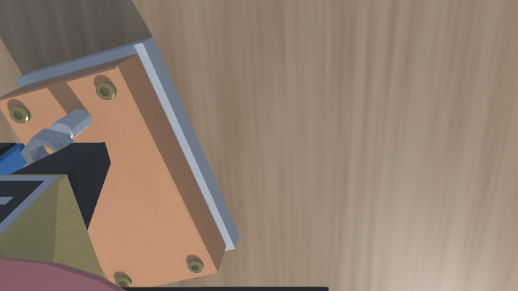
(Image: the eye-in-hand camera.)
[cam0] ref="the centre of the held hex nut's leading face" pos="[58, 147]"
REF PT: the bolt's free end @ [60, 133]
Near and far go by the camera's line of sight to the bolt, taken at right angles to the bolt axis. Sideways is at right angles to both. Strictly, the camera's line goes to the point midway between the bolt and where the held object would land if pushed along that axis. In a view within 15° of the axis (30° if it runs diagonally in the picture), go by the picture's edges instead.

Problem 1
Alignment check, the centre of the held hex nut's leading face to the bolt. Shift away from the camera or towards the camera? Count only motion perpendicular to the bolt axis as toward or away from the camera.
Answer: Away

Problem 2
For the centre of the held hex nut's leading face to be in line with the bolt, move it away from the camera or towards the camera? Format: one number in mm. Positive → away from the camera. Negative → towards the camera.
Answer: 4.2

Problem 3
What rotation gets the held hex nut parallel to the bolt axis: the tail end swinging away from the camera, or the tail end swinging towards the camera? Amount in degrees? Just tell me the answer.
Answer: 3.0° towards
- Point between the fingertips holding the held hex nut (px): [50, 151]
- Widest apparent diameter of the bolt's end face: 24 px
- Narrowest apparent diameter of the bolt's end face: 18 px
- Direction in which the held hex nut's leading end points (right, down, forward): [0.00, -0.49, 0.87]
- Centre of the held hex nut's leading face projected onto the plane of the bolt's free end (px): [78, 131]
